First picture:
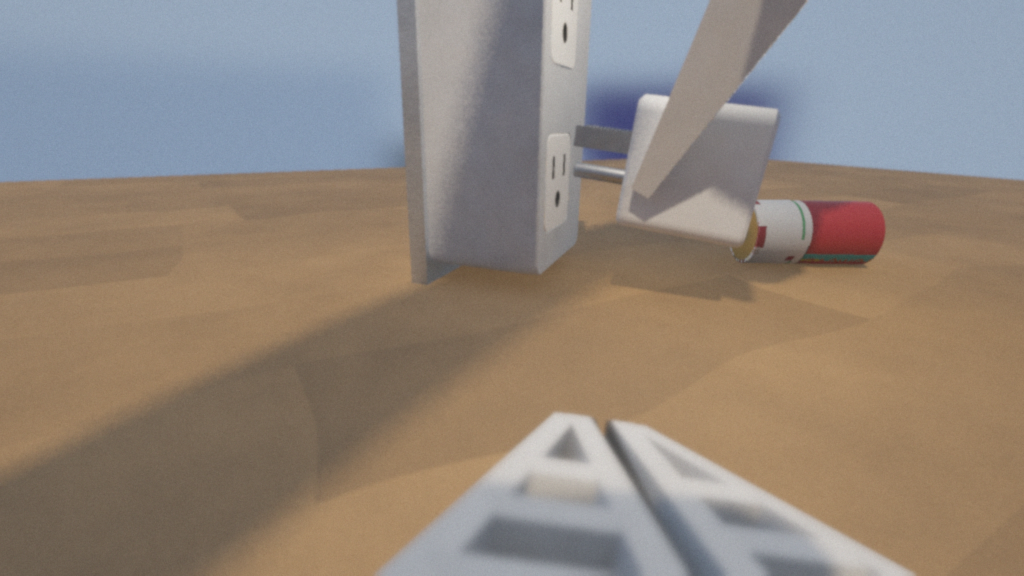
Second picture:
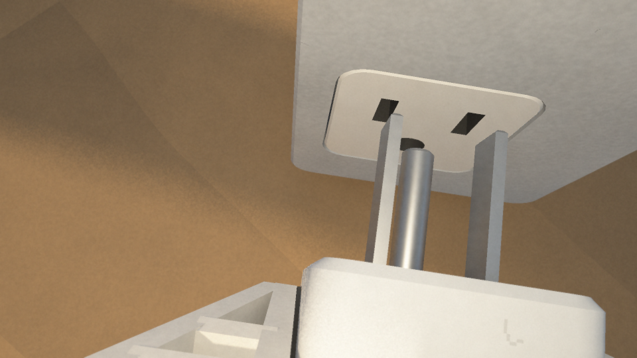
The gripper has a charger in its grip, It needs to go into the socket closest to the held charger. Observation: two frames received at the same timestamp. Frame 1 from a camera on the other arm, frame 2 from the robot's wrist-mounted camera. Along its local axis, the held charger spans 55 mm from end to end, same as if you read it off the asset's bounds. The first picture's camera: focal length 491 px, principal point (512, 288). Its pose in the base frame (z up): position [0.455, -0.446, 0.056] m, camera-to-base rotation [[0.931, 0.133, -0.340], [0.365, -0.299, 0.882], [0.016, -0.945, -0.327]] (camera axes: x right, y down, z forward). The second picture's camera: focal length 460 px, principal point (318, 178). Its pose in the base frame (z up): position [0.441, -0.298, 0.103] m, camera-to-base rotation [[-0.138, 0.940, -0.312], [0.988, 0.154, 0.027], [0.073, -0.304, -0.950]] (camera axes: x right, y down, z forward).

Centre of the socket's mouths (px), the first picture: (558, 181)
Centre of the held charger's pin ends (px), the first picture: (577, 151)
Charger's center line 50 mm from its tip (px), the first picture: (739, 176)
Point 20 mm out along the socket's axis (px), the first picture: (617, 185)
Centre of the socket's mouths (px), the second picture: (416, 131)
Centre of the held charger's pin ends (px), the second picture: (429, 140)
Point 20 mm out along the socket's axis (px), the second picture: (407, 253)
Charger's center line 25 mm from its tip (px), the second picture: (410, 329)
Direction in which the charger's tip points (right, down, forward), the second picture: [0.15, -0.97, 0.21]
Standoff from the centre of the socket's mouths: 0.006 m
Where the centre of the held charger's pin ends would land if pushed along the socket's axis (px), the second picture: (432, 101)
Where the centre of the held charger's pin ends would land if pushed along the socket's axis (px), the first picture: (559, 150)

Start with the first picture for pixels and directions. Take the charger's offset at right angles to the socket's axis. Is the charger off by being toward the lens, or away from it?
Toward the lens, 2 mm.

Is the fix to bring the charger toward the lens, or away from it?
Away from the lens, 2 mm.

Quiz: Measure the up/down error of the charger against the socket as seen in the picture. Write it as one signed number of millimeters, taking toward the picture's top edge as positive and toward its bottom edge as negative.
+10 mm

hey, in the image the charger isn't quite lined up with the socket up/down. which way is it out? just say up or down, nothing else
up

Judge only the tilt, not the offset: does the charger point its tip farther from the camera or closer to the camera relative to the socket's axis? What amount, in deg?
0°

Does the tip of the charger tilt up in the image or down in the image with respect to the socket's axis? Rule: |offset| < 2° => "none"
Up

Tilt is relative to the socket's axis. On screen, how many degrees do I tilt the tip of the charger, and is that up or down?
6°, down

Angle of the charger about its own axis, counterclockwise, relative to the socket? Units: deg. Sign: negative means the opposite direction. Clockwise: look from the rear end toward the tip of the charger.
0

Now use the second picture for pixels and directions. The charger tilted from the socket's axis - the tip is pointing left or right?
Right

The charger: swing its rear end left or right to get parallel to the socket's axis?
Right

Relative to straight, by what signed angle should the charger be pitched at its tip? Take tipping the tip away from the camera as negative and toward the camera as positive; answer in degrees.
-6°
